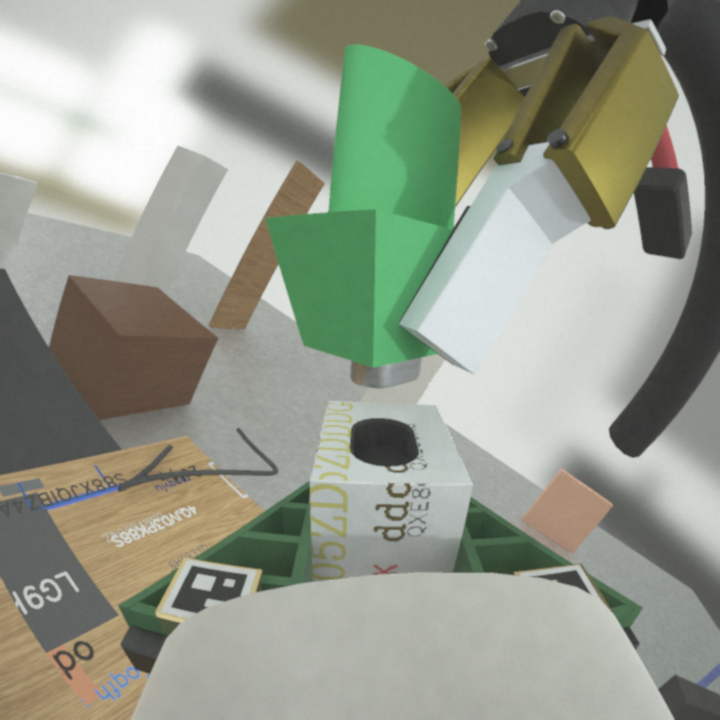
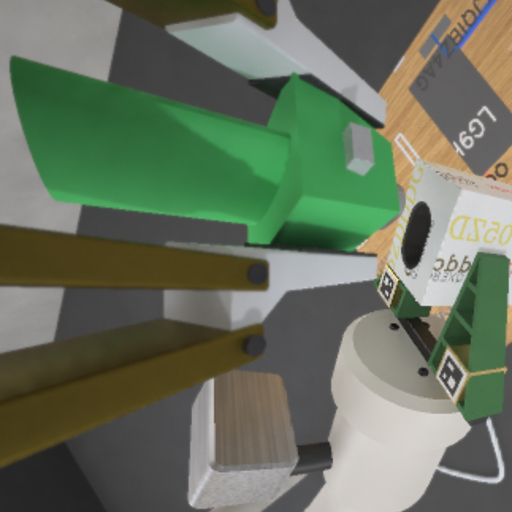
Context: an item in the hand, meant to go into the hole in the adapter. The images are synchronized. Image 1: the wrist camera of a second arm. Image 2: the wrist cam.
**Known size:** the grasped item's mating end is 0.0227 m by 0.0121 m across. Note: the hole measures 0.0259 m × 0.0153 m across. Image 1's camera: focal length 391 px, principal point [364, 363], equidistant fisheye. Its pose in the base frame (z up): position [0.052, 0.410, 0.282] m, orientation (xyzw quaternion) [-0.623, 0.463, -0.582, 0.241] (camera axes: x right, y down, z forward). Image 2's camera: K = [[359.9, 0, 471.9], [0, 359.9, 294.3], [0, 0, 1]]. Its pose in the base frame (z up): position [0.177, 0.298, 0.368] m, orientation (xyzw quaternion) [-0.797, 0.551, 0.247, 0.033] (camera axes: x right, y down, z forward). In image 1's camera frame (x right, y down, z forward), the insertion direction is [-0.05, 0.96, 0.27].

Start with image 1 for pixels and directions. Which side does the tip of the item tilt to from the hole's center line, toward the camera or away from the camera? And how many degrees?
Toward, 1°

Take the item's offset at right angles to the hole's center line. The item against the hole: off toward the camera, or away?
away

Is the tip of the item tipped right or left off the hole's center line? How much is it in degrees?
Left, 2°

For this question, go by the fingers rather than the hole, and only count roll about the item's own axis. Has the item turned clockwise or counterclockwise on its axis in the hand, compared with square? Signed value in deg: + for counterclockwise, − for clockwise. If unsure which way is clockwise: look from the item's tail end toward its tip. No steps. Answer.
21

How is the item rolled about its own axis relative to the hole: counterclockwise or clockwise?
Clockwise

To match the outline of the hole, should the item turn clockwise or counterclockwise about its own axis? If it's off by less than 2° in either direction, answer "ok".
Counterclockwise
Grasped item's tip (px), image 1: [386, 378]
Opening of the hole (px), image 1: [383, 439]
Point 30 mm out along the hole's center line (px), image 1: [391, 323]
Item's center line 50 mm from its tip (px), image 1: [403, 189]
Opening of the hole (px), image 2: [415, 236]
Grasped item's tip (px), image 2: [390, 208]
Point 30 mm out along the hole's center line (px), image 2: [338, 226]
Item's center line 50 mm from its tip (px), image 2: [222, 176]
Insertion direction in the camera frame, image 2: [0.77, 0.01, 0.64]
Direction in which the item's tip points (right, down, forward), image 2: [0.75, 0.01, 0.67]
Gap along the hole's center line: 13.6 mm
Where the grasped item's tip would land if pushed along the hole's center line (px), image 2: [422, 213]
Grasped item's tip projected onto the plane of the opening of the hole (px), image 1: [382, 424]
